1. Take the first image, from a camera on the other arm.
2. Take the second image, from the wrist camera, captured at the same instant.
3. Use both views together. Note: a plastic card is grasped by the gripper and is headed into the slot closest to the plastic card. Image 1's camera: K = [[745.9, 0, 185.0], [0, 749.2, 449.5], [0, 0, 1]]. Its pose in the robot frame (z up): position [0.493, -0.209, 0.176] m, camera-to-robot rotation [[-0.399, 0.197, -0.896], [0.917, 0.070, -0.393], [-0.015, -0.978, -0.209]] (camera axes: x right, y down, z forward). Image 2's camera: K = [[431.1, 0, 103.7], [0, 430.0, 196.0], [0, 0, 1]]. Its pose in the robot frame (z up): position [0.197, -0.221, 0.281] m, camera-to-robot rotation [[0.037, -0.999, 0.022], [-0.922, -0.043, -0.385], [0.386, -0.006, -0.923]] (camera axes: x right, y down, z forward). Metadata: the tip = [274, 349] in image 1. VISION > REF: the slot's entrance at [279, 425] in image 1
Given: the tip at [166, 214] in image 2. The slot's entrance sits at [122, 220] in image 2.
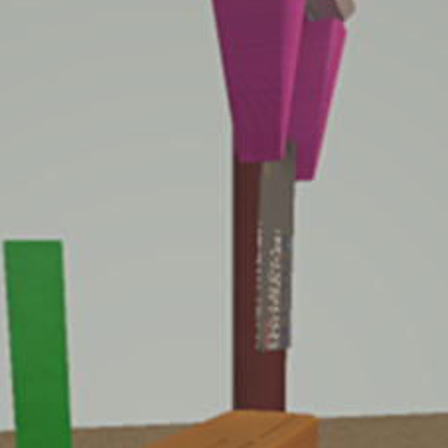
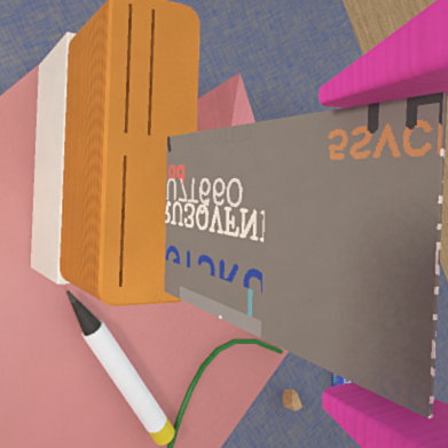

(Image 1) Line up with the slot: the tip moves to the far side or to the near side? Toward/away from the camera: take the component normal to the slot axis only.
Far side
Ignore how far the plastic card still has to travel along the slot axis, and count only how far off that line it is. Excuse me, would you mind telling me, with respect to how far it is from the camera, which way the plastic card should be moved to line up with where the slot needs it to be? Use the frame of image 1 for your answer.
Farther from the camera
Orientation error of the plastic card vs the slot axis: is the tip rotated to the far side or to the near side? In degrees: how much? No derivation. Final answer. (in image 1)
3° to the near side
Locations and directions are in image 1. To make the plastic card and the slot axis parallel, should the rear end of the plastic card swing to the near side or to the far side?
Near side
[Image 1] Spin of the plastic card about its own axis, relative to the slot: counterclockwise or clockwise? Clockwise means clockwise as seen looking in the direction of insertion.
Counterclockwise
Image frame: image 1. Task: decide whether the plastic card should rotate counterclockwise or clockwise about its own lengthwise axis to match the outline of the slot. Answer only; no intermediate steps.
Clockwise
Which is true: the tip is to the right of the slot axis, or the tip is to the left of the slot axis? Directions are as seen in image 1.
Left
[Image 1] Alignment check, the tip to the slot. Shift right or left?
Right
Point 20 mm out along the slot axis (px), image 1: [280, 378]
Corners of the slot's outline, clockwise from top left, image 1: [258, 436], [294, 415], [298, 415], [262, 436]
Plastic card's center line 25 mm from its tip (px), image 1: [276, 287]
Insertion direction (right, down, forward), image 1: [0.02, 0.98, 0.21]
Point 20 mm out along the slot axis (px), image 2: [145, 223]
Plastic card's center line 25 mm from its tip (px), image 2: [210, 221]
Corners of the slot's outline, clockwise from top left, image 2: [123, 157], [126, 157], [122, 284], [118, 284]
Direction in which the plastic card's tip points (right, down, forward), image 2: [-0.38, -0.04, 0.92]
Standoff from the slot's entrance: 32 mm
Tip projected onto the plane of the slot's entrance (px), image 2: [126, 212]
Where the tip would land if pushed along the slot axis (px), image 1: [274, 426]
